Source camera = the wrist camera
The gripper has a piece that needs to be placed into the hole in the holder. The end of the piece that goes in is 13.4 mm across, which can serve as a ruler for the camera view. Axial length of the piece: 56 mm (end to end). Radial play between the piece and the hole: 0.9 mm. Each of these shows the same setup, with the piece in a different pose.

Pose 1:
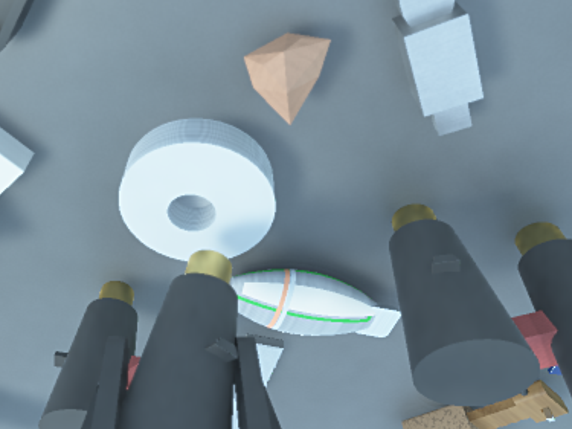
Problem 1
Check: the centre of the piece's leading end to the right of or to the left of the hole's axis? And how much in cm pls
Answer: 0.71 cm right
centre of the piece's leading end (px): (210, 263)
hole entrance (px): (191, 213)
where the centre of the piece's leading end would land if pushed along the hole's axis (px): (212, 235)
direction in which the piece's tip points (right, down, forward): [0.22, -0.64, 0.74]
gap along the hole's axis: 1.19 cm

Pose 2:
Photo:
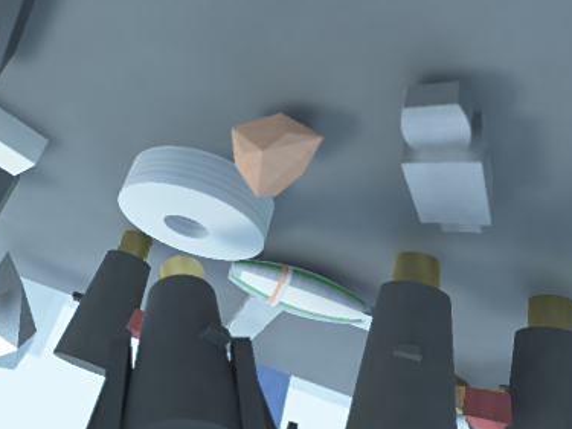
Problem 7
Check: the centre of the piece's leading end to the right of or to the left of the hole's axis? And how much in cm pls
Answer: 0.33 cm right
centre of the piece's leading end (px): (181, 271)
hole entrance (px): (185, 227)
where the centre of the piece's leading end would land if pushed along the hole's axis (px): (195, 230)
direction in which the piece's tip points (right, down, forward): [0.00, -0.53, 0.85]
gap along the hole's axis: 1.41 cm

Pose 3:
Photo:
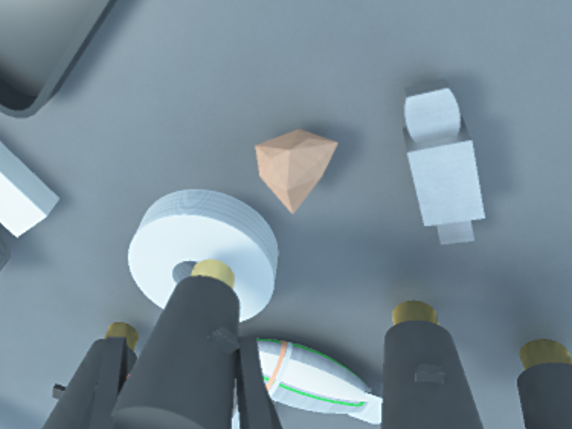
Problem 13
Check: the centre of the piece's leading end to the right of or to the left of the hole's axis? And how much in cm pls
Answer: 0.56 cm right
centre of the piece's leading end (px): (213, 275)
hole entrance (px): (194, 278)
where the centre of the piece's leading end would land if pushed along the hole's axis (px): (217, 263)
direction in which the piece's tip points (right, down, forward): [0.25, -0.48, 0.84]
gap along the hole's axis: 0.52 cm

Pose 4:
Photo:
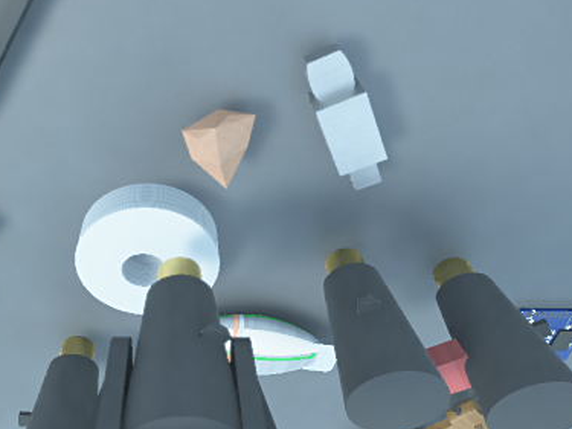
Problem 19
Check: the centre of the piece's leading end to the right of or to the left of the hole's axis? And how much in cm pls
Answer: 1.15 cm right
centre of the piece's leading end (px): (179, 272)
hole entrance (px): (143, 270)
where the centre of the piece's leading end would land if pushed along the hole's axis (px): (179, 246)
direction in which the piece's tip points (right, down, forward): [-0.01, -0.51, 0.86]
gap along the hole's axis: 1.15 cm

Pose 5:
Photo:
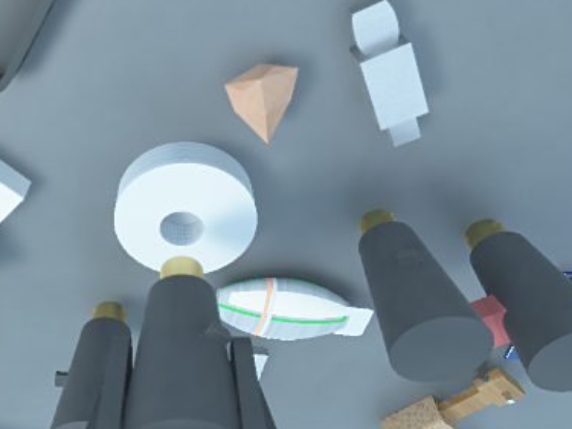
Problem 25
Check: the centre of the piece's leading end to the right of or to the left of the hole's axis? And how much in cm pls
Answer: 0.00 cm
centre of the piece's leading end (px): (181, 271)
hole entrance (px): (181, 229)
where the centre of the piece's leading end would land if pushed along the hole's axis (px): (181, 229)
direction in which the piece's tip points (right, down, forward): [0.00, -0.53, 0.85]
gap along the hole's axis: 1.99 cm

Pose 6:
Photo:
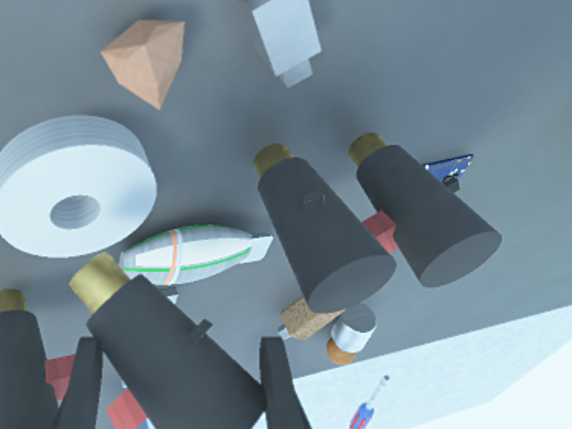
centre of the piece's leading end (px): (88, 268)
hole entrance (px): (75, 212)
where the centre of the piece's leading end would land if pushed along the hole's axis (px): (75, 213)
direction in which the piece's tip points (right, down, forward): [-0.68, -0.69, 0.24]
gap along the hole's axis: 2.02 cm

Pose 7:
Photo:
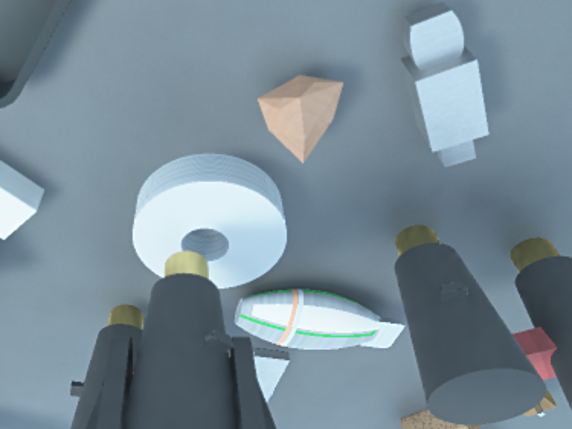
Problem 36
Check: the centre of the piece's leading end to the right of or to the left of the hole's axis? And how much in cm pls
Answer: 0.56 cm left
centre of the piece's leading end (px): (186, 265)
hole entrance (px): (204, 245)
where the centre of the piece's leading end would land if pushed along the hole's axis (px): (187, 244)
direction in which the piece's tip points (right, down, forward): [0.04, -0.61, 0.79]
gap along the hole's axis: 0.83 cm

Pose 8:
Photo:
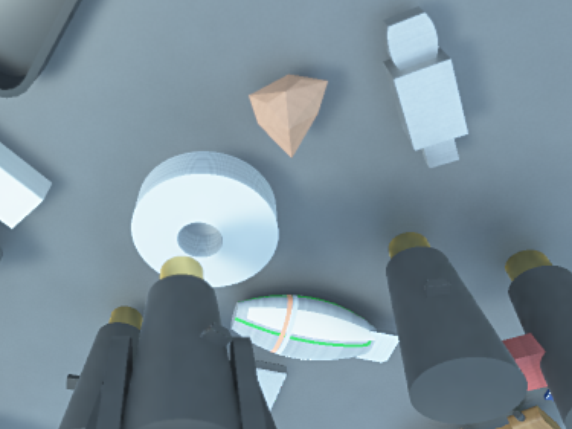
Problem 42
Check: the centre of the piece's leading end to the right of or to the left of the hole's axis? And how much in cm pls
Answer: 0.46 cm left
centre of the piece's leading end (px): (181, 271)
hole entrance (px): (199, 240)
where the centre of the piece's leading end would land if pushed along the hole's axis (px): (186, 238)
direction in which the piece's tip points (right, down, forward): [0.00, -0.53, 0.85]
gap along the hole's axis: 1.49 cm
